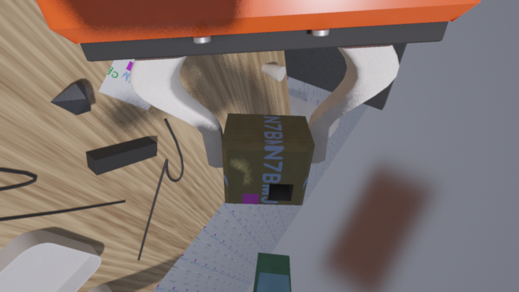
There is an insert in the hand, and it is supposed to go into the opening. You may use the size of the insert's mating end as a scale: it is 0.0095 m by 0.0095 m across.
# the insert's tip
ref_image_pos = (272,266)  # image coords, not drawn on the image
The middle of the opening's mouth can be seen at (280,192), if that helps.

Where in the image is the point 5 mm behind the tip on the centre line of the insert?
(272,278)
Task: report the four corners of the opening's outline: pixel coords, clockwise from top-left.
(269,183), (293,184), (290,201), (267,200)
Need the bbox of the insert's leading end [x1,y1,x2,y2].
[257, 252, 288, 280]
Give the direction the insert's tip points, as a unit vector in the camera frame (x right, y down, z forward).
[0.08, -0.25, 0.97]
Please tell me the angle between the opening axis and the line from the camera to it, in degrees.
46.3°
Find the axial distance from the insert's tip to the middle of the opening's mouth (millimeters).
31.1 mm
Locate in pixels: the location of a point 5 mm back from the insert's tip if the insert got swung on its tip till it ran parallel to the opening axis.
(273,283)
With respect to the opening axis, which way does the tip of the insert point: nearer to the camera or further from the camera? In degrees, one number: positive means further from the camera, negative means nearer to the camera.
21.2
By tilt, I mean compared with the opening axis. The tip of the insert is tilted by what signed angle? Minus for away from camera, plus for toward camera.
-21.2°
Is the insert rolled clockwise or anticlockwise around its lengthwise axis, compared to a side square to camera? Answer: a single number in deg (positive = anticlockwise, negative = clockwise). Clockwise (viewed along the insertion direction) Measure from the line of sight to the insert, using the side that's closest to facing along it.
-2.0
